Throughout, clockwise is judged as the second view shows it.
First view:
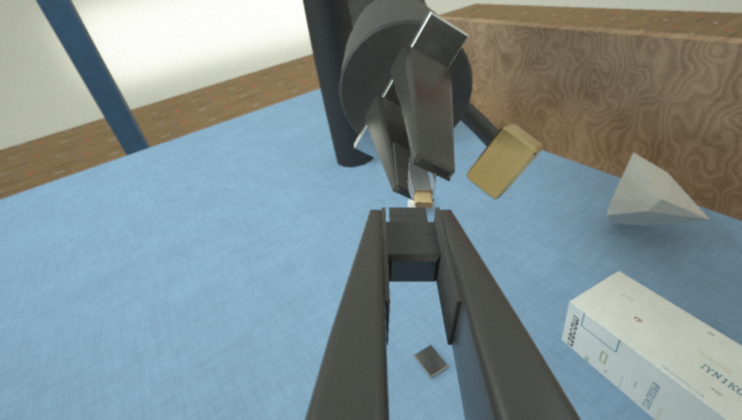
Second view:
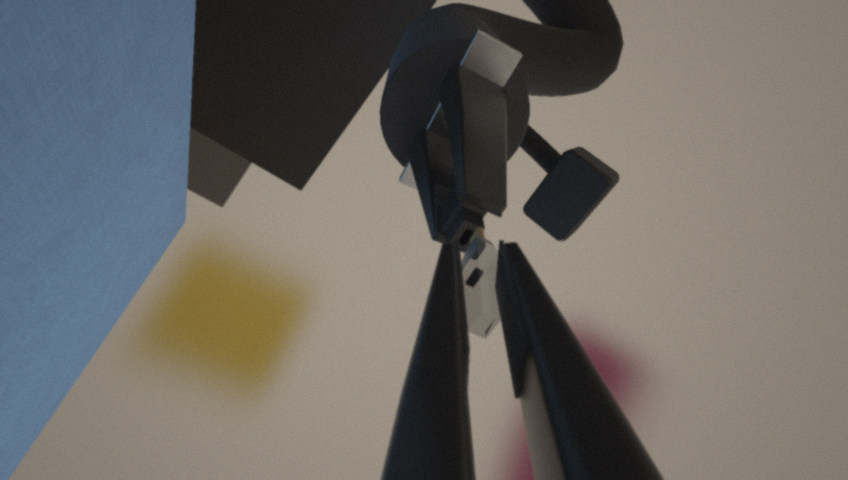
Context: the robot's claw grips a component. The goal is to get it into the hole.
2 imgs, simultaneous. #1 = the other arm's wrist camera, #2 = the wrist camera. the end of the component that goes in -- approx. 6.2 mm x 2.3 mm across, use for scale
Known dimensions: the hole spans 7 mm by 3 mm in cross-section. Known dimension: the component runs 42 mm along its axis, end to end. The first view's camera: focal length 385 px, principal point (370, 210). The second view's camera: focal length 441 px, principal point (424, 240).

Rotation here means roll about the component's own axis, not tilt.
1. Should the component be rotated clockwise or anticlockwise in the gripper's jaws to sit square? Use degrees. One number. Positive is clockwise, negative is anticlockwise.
-29
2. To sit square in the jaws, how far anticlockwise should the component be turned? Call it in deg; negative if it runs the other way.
+29
